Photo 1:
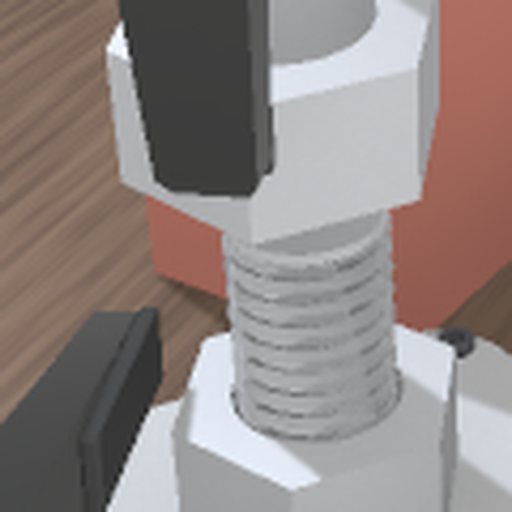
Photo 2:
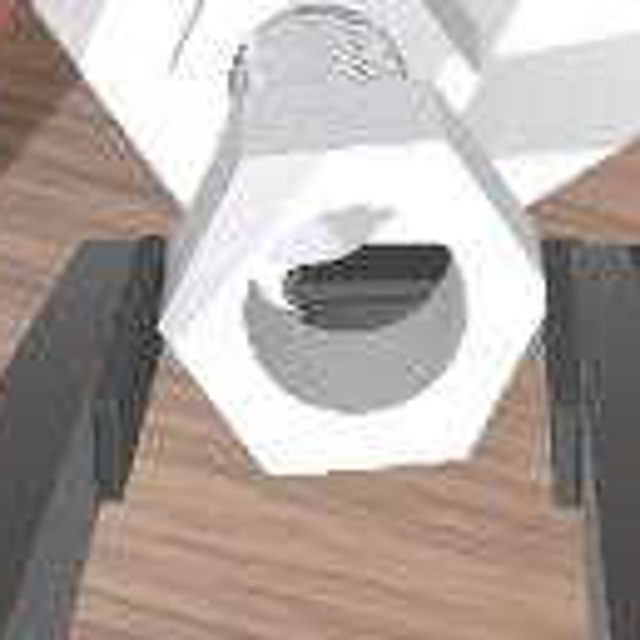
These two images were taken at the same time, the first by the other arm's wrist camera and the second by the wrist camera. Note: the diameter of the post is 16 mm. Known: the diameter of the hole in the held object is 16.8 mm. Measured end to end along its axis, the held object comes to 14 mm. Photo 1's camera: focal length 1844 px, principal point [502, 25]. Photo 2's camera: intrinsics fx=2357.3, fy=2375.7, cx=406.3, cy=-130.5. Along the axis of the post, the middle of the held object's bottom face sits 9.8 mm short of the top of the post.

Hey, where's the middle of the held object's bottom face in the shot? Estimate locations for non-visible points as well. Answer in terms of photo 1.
[285, 144]
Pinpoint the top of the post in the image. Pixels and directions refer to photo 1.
[305, 211]
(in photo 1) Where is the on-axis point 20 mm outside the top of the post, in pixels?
[292, 18]
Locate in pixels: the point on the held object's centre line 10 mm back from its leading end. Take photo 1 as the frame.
[280, 48]
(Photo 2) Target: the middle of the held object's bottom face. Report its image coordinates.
[350, 236]
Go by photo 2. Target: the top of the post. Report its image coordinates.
[303, 183]
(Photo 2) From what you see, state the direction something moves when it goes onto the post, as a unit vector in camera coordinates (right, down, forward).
[0.03, -0.29, 0.96]
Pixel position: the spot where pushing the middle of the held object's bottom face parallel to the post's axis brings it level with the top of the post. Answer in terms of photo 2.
[355, 184]
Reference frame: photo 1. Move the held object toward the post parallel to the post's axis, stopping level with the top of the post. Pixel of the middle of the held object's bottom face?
[292, 237]
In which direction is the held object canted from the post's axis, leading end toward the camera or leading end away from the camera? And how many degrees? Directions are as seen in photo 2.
away, 3 deg
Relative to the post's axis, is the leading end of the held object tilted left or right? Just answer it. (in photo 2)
left
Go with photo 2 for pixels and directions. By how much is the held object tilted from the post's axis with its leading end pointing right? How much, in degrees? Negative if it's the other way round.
-4
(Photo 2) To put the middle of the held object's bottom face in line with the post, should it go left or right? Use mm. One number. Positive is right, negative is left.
-4.4
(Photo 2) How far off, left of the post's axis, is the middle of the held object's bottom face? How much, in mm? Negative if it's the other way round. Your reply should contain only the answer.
-4.4
